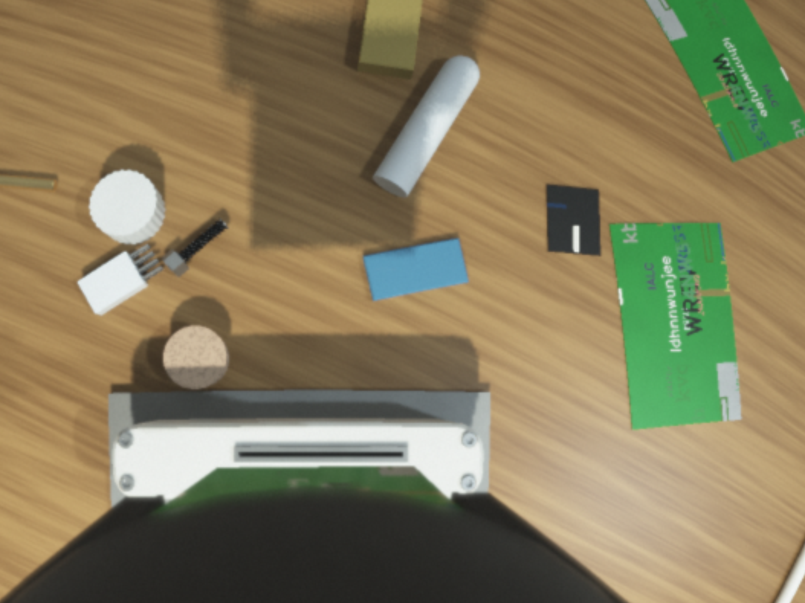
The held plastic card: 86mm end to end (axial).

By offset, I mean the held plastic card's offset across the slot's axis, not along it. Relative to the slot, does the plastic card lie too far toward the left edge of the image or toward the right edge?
It lies too far toward the left edge.
